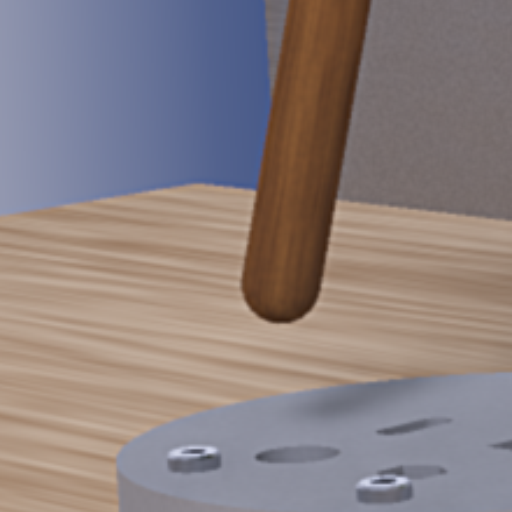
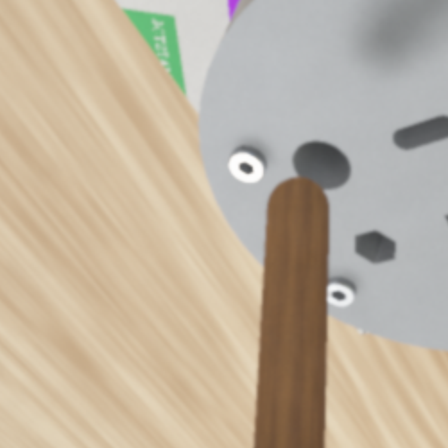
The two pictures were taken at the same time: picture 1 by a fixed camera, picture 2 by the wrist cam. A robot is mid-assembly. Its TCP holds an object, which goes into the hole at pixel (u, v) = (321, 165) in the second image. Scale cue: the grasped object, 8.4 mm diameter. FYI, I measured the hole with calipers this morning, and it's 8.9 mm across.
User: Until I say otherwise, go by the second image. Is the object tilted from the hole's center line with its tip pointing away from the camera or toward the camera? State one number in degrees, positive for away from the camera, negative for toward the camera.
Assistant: -3.0
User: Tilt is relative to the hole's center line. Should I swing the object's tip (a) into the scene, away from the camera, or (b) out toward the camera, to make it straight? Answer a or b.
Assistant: a
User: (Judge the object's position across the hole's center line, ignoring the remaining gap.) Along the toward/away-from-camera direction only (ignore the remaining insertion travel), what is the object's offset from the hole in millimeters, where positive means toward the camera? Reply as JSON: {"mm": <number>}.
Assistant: {"mm": 7.2}
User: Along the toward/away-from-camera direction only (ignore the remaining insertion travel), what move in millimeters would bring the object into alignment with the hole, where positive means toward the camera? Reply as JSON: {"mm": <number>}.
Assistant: {"mm": -7.2}
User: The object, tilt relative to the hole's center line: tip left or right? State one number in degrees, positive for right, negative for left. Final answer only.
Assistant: -13.2
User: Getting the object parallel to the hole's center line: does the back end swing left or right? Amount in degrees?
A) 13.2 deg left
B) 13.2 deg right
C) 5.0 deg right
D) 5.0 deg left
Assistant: A
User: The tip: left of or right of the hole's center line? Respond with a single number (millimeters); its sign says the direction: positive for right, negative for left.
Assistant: -2.0
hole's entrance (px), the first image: [297, 454]
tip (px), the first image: [274, 321]
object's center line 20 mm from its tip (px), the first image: [306, 136]
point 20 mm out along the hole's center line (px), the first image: [285, 263]
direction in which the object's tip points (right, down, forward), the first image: [-0.17, 0.95, 0.25]
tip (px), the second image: [299, 185]
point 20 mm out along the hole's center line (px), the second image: [288, 263]
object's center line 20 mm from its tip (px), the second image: [294, 310]
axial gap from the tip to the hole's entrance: 12.8 mm
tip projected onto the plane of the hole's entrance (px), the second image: [321, 123]
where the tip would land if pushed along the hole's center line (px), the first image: [281, 441]
